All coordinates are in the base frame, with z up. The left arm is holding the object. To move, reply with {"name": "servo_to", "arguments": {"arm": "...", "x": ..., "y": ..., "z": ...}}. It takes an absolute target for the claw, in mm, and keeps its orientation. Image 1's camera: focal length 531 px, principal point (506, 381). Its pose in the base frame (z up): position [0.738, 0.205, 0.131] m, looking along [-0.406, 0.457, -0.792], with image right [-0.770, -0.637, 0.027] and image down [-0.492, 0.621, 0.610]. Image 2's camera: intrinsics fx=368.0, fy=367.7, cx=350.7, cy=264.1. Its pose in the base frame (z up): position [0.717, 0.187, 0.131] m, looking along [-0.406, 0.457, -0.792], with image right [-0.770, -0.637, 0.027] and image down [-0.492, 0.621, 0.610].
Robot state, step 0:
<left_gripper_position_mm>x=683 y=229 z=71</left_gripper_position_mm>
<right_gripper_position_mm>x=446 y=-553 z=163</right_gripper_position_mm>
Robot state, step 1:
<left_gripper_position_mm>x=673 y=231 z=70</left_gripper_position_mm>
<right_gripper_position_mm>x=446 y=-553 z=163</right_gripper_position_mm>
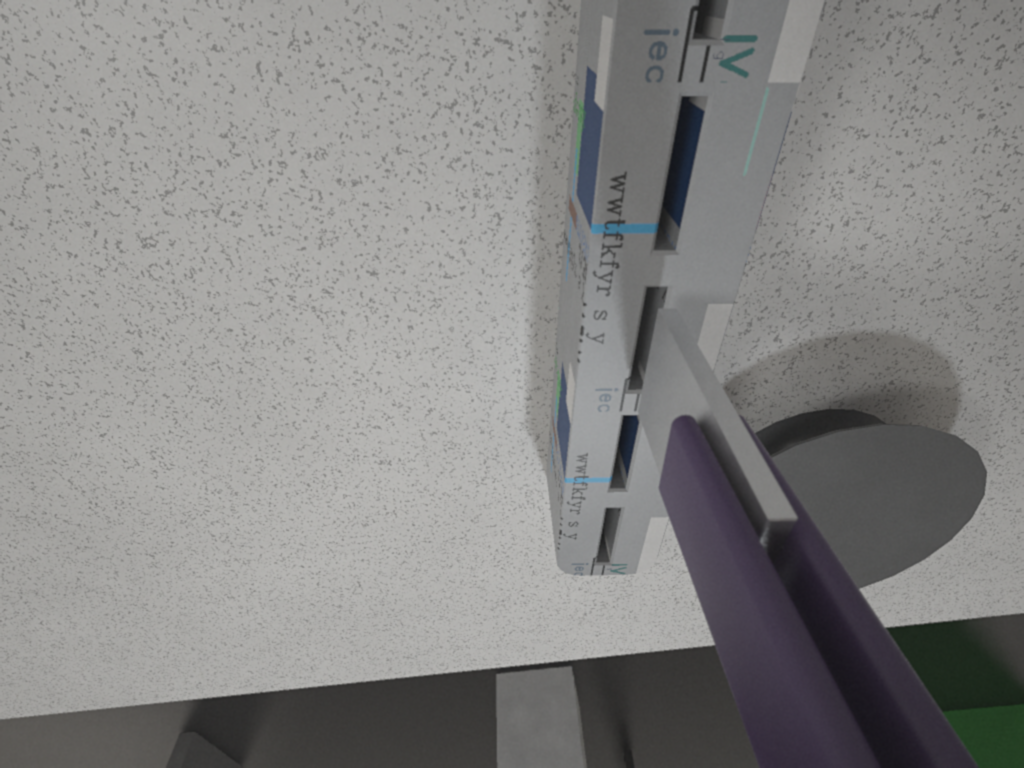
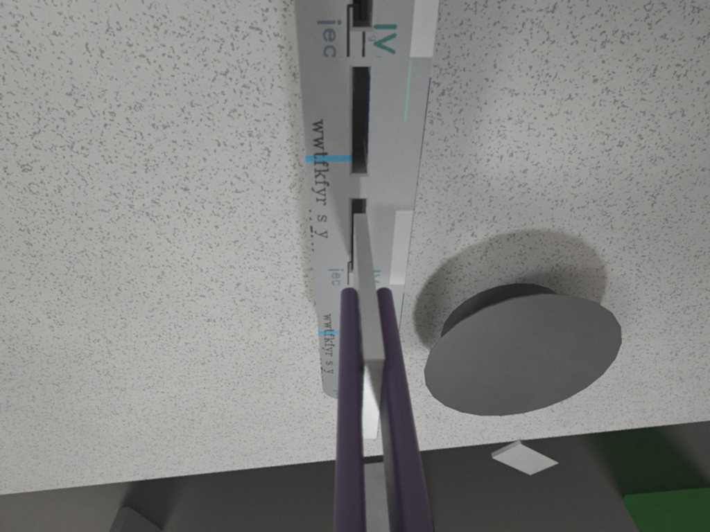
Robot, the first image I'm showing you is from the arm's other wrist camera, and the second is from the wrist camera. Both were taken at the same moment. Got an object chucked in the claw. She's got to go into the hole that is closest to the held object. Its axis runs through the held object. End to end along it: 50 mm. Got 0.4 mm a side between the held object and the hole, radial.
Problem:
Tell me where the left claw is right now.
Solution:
x=673 y=231 z=70
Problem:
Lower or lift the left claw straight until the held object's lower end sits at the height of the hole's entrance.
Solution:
{"name": "servo_to", "arguments": {"arm": "left", "x": 673, "y": 231, "z": 63}}
